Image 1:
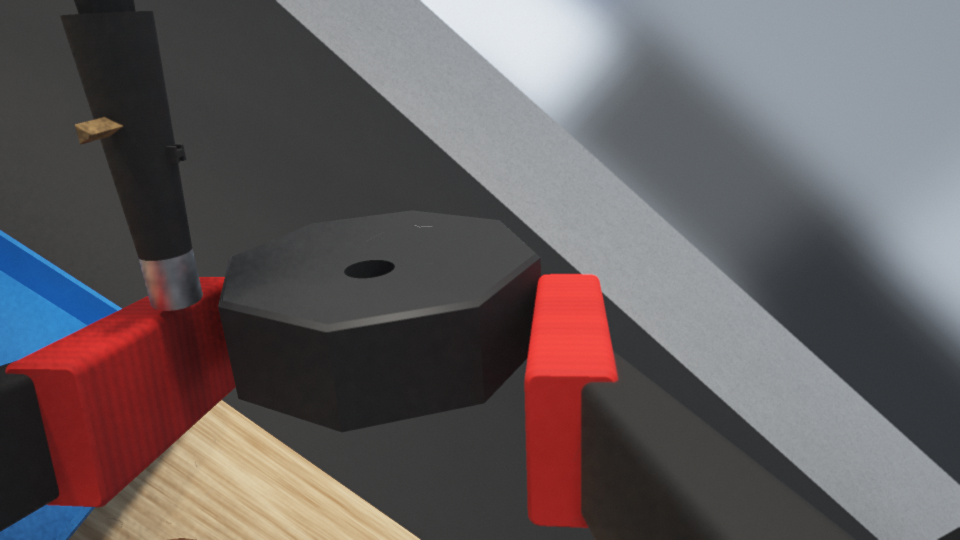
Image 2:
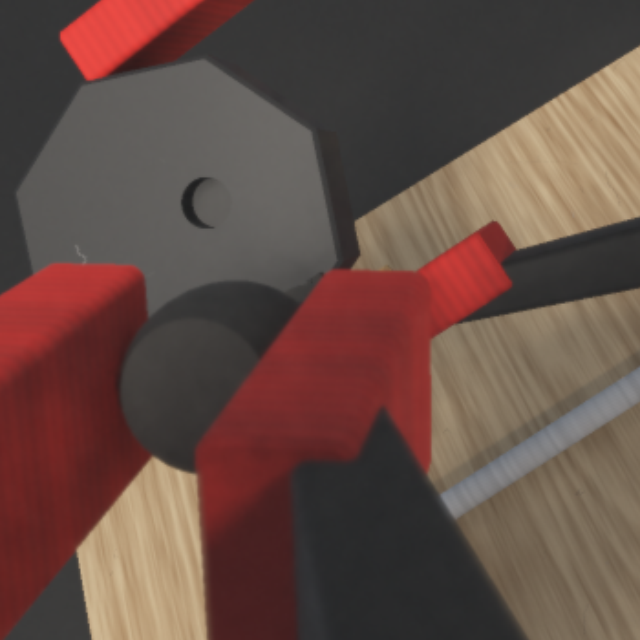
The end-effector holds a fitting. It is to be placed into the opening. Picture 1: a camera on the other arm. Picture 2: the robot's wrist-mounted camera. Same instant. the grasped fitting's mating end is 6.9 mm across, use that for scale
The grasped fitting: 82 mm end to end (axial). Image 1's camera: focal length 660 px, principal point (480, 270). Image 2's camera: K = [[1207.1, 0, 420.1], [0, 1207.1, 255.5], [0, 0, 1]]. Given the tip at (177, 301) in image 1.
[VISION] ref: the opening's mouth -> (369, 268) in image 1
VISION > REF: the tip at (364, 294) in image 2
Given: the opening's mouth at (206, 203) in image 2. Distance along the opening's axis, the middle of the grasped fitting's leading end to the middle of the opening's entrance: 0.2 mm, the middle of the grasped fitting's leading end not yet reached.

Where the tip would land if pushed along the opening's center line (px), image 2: (364, 294)
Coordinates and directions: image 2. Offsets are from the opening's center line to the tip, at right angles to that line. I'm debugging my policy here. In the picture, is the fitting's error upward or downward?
Downward
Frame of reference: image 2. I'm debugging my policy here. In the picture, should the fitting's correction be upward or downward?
Upward
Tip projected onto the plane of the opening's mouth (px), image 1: (177, 302)
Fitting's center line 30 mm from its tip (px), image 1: (125, 84)
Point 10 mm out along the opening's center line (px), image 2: (185, 204)
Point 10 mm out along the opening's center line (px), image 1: (361, 206)
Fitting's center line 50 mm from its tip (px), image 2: (285, 340)
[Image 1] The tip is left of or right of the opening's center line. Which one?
Left
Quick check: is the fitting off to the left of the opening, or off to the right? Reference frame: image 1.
It's off to the left.
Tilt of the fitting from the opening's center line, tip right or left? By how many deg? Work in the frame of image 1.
0°
